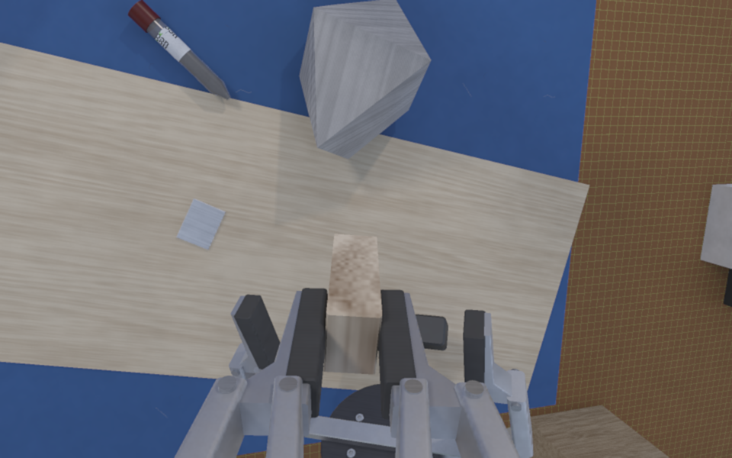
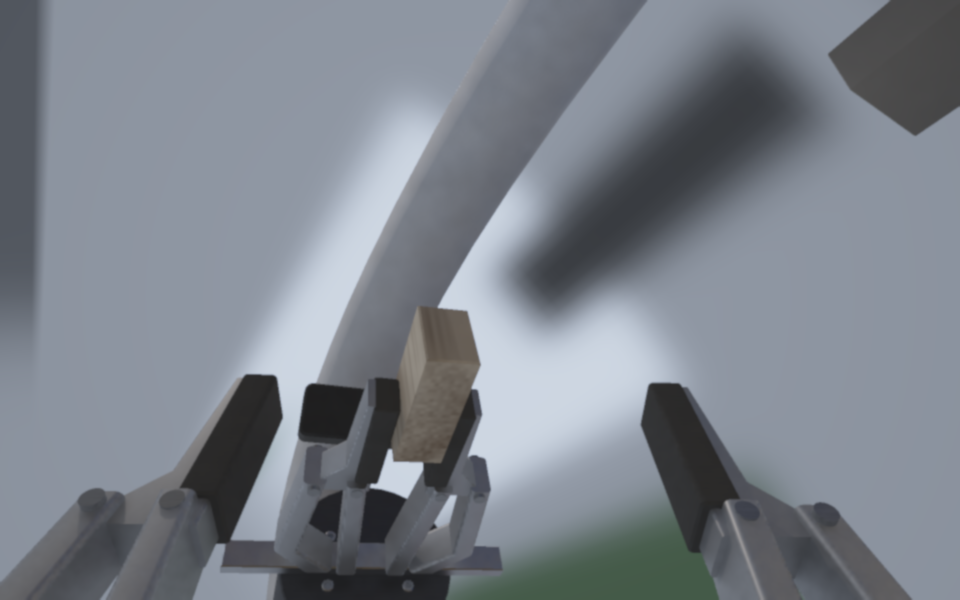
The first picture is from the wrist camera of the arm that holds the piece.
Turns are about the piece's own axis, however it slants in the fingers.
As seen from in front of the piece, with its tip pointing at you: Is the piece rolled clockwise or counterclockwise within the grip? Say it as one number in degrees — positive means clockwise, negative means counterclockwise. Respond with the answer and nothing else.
-3
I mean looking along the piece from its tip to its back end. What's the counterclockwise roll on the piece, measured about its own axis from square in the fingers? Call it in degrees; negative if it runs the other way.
3
